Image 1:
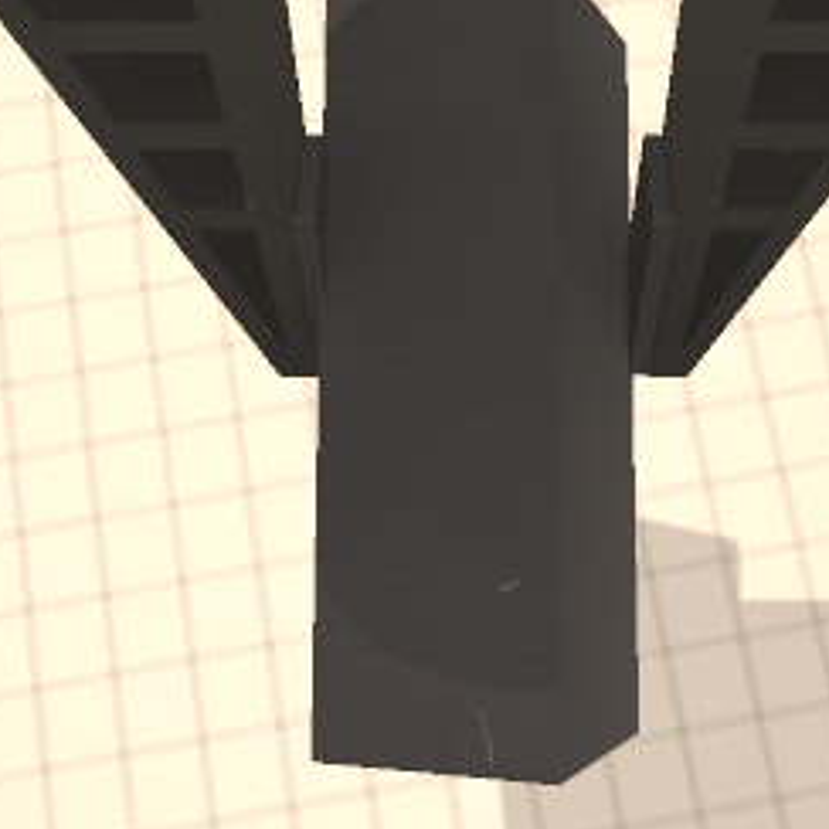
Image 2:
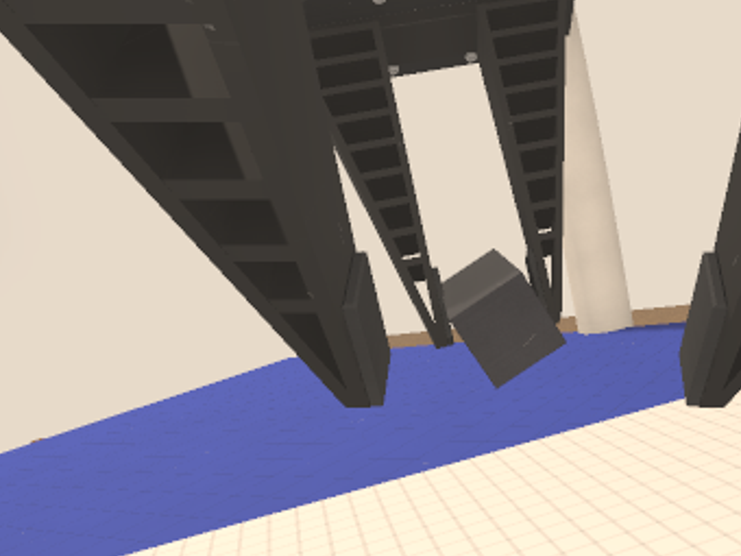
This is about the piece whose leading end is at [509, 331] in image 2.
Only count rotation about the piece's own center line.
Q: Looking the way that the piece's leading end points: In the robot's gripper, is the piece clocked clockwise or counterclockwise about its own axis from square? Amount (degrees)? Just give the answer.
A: 22 degrees clockwise
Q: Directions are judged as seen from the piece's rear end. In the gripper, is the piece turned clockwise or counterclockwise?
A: Clockwise
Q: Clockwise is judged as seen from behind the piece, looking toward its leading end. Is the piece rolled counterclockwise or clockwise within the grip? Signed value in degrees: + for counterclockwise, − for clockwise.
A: -22
